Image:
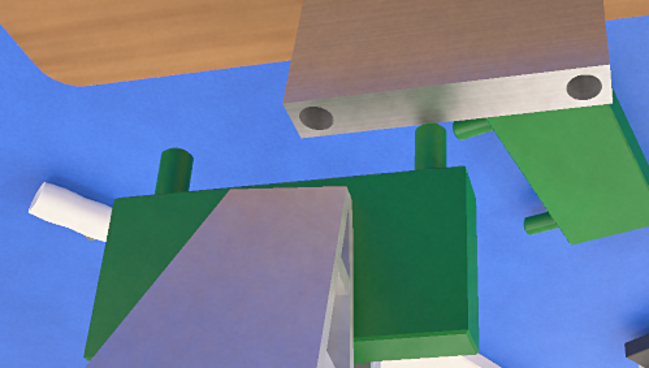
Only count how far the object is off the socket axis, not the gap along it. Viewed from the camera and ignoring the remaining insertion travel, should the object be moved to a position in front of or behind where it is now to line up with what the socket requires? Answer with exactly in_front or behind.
in_front
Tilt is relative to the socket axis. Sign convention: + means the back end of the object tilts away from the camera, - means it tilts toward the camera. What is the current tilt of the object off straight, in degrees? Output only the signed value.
+8
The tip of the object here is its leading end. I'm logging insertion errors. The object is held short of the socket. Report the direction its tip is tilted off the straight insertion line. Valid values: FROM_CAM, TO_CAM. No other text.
TO_CAM
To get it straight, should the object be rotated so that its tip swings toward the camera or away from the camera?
Away from the camera
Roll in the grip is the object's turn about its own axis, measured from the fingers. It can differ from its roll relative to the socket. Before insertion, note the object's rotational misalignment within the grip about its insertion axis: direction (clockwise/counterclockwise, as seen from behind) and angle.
Counterclockwise, 5°
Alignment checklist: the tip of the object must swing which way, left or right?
right
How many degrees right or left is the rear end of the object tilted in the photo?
4° right.
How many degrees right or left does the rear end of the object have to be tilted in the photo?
4° left.
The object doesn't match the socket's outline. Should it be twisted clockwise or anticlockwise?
anticlockwise
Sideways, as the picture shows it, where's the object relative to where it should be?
Too far left
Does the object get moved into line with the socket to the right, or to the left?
right
